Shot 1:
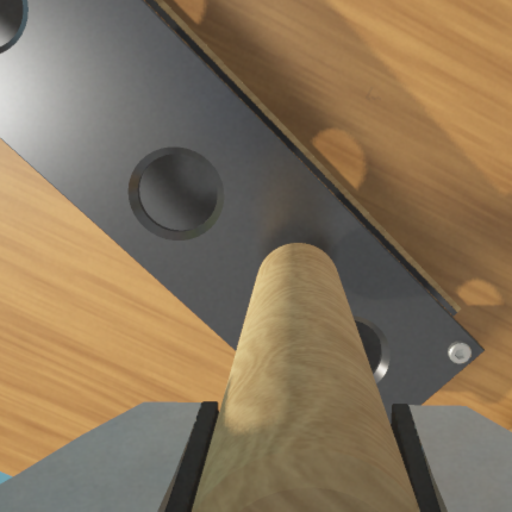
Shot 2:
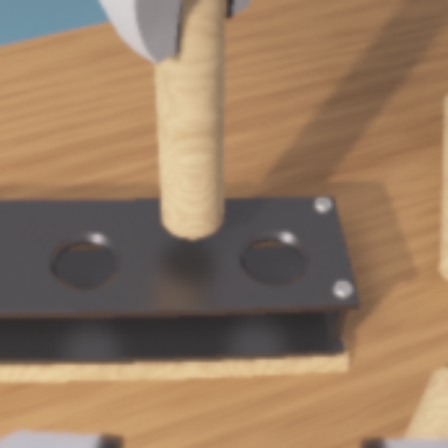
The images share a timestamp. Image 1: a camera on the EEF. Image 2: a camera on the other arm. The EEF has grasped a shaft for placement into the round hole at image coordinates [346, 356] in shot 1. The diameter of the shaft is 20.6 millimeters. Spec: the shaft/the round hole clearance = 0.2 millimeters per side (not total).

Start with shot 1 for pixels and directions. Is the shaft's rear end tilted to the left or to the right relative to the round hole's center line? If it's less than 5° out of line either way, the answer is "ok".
ok
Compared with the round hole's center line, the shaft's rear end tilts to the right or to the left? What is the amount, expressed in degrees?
right, 1°
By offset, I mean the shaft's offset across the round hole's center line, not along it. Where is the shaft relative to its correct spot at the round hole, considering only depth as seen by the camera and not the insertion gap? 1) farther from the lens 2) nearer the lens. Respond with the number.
2
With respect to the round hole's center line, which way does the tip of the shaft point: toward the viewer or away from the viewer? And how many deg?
away, 5°
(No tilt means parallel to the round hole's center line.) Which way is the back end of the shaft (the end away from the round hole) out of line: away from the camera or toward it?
Toward it
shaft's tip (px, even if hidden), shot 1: [297, 281]
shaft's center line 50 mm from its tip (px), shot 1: [300, 352]
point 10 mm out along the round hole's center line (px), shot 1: [349, 373]
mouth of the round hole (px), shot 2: [274, 257]
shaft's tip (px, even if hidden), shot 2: [192, 220]
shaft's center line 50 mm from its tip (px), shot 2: [190, 101]
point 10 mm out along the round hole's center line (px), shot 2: [278, 238]
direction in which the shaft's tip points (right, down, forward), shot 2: [-0.03, 0.75, 0.66]
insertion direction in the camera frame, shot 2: [-0.11, 0.71, 0.70]
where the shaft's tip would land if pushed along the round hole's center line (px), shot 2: [191, 240]
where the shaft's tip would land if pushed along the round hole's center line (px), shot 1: [297, 268]
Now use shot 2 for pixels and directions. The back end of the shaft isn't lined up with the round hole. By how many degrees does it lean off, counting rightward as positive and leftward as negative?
-5°
